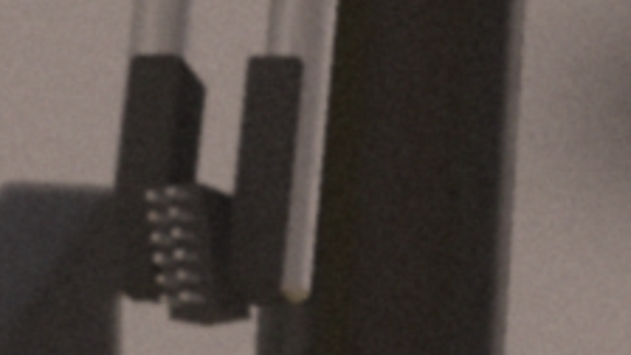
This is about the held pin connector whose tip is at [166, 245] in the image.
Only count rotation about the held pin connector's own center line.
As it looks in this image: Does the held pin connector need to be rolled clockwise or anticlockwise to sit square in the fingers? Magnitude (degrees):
11° clockwise

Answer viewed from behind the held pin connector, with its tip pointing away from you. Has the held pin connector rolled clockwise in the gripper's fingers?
yes

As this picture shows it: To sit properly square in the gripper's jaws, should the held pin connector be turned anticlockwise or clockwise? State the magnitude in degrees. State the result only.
11° clockwise
